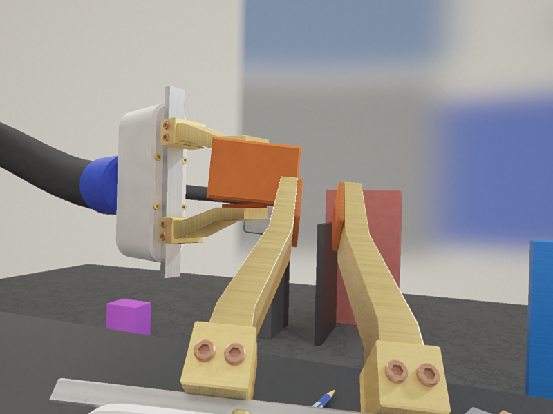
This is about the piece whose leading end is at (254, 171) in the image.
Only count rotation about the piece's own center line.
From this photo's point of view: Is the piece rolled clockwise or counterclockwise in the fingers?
clockwise
